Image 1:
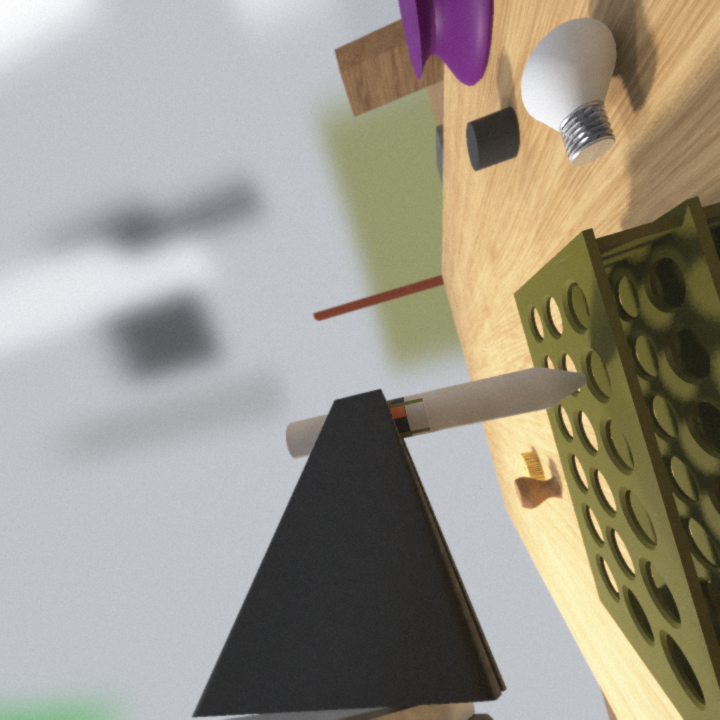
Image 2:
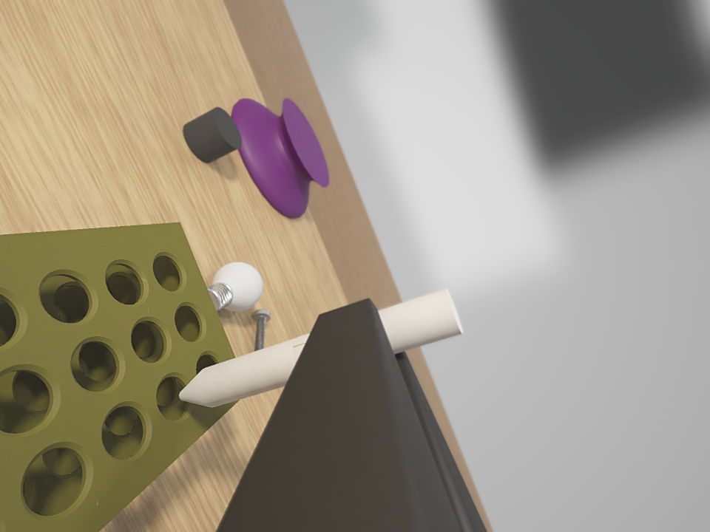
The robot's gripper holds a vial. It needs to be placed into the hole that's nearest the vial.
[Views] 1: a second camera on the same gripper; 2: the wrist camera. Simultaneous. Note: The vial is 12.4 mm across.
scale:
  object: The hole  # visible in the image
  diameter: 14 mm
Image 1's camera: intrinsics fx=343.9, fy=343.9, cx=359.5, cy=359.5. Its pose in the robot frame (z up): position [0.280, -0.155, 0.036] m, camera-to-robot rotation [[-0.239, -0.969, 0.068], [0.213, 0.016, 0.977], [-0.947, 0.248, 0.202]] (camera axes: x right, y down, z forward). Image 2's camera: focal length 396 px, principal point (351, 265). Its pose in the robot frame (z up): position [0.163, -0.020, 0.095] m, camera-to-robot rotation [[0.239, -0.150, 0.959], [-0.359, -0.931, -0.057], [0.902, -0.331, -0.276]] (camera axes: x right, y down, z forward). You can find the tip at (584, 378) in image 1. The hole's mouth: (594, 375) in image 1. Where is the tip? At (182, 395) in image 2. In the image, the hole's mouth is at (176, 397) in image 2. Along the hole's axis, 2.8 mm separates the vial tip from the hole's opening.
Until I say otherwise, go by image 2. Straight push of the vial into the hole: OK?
Yes. It's lined up and straight, so slide it straight in.

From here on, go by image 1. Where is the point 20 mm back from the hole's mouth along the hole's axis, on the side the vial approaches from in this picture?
(520, 391)

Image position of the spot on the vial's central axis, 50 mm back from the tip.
(411, 415)

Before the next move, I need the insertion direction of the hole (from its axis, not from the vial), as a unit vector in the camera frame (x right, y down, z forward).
[0.95, -0.25, -0.20]

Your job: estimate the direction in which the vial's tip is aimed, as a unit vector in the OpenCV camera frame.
[0.95, -0.24, -0.21]

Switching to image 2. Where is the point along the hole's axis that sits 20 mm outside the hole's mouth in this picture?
(226, 381)

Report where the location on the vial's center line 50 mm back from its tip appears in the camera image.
(319, 353)

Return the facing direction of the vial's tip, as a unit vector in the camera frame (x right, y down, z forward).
[-0.90, 0.34, 0.27]

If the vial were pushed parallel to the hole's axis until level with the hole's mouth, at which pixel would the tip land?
(175, 397)

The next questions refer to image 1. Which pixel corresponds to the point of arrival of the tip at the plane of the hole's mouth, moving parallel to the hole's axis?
(595, 376)
